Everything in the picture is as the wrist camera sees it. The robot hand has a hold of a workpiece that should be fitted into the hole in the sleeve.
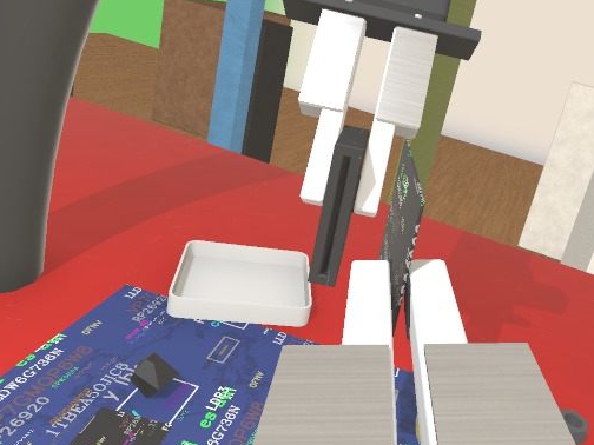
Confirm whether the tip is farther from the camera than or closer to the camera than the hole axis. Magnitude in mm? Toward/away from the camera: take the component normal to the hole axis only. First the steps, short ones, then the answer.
Tip at [392, 197], hole at [334, 218]
Gap along the axis ≈ 3.3 mm
Pushed straight in, it lands at [392, 195]
Its miss has a component of 34.2 px closer to the camera
Scale that way ≈ 2.19 px/mm
Offset = 34.2 / 2.19 = 15.6 mm
Answer: 15.6 mm closer
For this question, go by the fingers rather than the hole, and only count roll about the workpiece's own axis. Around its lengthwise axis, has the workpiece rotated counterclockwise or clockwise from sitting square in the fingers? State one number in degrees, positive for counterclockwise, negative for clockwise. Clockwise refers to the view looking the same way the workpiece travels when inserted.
-11
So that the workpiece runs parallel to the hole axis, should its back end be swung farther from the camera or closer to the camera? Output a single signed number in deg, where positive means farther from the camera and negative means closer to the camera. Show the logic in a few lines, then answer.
Tip at [392, 197]
50 mm back along its center line: [396, 244]
If it were straight, that would be at [389, 250]
The difference has a component of 6.6 px closer to the camera
At about 2.82 px/mm, that's 6.6 / 2.82 = 2.3 mm
Its back end leans asin(2.3 / 50) = 3° that way, so its tip points farther from the camera
Answer: 3
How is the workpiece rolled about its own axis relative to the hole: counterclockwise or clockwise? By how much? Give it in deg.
1° counterclockwise
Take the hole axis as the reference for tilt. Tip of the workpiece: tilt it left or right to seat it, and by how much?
Right by 2°
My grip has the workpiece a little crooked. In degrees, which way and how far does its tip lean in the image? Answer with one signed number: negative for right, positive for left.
2°
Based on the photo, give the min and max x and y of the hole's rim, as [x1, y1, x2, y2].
[319, 156, 350, 276]
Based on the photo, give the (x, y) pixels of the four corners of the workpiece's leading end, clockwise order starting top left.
[404, 138], [406, 139], [381, 254], [379, 253]
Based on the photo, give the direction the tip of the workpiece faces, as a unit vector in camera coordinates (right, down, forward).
[-0.04, -0.23, 0.97]
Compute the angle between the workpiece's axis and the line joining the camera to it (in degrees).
18
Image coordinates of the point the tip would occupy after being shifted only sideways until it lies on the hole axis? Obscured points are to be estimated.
[333, 221]
